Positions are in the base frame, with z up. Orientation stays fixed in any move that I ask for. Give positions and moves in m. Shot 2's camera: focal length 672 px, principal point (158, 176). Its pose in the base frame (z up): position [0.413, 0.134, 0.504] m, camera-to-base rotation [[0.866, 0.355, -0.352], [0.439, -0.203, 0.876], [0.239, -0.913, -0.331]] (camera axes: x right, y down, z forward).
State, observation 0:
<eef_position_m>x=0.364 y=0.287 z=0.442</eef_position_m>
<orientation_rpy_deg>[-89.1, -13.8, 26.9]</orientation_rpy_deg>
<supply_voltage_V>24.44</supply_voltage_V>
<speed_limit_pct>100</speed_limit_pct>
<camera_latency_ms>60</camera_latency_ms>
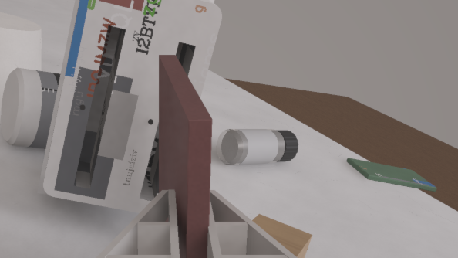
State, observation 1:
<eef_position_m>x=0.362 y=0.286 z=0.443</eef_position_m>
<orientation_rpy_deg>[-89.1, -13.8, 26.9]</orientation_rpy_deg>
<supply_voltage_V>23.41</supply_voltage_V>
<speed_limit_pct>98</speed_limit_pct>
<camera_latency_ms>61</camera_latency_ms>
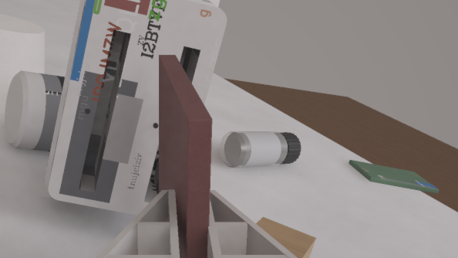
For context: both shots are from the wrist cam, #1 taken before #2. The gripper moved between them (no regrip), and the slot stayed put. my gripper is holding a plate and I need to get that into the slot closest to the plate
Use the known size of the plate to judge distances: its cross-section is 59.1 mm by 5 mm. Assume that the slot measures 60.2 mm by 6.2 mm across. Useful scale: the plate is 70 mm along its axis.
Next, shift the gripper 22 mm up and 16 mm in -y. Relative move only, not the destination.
x=0.000 y=-0.016 z=0.022
